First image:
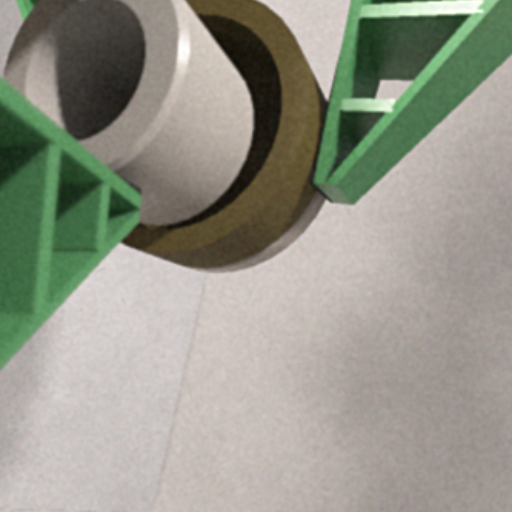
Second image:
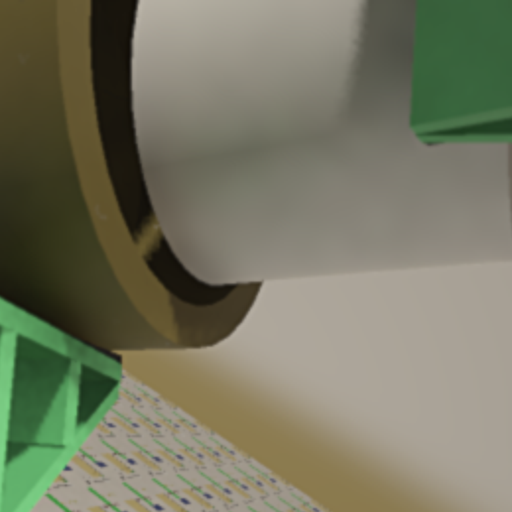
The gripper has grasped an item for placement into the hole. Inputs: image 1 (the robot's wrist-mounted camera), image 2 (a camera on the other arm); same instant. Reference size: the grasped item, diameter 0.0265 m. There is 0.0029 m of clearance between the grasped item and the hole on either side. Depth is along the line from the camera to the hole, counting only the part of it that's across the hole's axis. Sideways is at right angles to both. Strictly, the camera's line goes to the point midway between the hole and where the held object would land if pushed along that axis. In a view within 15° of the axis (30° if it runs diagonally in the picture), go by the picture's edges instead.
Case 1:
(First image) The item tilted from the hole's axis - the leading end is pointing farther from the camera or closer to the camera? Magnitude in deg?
0°
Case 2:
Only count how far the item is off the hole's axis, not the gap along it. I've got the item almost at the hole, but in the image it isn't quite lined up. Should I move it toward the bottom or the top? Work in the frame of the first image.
top
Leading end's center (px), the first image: (167, 137)
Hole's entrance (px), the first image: (174, 123)
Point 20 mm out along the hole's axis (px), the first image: (106, 65)
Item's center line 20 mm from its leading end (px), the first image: (97, 82)
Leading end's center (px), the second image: (214, 121)
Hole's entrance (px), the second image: (200, 102)
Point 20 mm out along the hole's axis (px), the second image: (481, 37)
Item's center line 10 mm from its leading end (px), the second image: (337, 94)
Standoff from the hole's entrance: 0 mm
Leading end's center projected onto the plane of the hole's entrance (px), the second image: (211, 121)
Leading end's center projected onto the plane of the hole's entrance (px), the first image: (167, 138)
